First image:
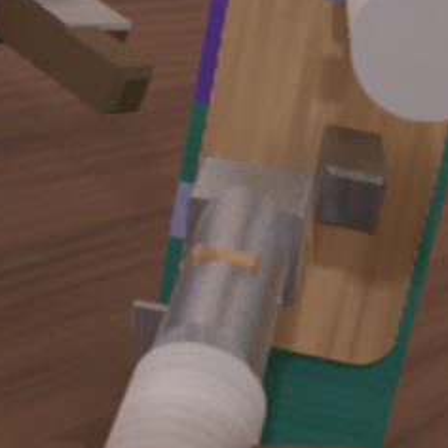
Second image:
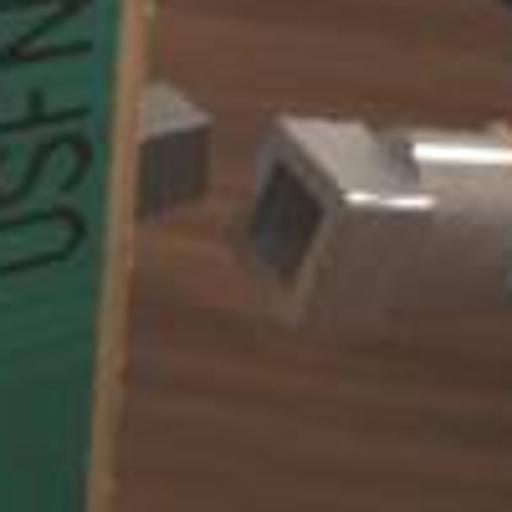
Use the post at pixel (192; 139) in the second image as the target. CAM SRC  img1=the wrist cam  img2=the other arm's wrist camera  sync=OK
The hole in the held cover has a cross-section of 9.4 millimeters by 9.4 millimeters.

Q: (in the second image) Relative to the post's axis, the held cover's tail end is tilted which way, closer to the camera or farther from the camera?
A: Farther
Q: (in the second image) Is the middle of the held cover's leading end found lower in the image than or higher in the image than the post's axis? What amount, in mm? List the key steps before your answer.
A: Leading end at (283, 223), post at (192, 139)
Gap along the axis ≈ 2.4 mm
Pushed straight on, it lands at (262, 228)
Its miss has a component of 102.6 px down in the image
Scale that way ≈ 10.44 px/mm
Offset = 102.6 / 10.44 = 9.8 mm
So: Lower, 9.8 mm
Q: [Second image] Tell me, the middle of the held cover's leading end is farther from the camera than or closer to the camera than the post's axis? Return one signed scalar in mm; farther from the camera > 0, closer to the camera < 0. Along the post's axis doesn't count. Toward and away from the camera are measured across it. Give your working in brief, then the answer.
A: The second image: leading end at (283, 223), post at (192, 139)
The first image: leading end at (254, 209), post at (350, 202)
Let g be the gap along the axis, d the offset away from the second image's camera, and s the offset downward in the second image
s ≈ 9.8 mm
In the second image it looks 6.6 mm out along the axis: 0.87 g - 0.5 d + 0.02 s = 6.6
In the first image it looks 0.2 mm out along the axis: 0.38 g + 0.72 d + 0.58 s = 0.2
Solving: g = 2.3 mm, d = -8.8 mm
So: -8.8
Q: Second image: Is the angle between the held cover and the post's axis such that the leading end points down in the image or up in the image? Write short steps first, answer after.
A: Leading end at (283, 223)
20 mm back along its center line: (444, 228)
If it were straight, that would be at (446, 180)
The difference has a component of 46.4 px down in the image
At about 9.93 px/mm, that's 46.4 / 9.93 = 4.7 mm
Its tail end leans asin(4.7 / 20) = 14° that way, so its leading end points up in the image
So: Up
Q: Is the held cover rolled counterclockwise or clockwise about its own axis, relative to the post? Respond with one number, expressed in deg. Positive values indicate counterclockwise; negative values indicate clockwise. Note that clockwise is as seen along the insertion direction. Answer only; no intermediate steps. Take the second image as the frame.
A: 5
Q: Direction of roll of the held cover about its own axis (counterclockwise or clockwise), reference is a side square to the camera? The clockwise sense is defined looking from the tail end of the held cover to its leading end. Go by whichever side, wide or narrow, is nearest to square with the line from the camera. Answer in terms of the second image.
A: Counterclockwise
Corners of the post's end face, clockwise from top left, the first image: (331, 174), (381, 184), (370, 230), (321, 220)
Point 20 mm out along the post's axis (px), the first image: (355, 265)
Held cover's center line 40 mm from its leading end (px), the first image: (190, 421)
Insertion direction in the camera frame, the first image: [0.13, -0.27, 0.95]
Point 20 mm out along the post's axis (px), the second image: (355, 103)
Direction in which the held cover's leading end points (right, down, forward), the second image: [-0.82, -0.03, -0.57]
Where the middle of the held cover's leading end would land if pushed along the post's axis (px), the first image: (255, 202)
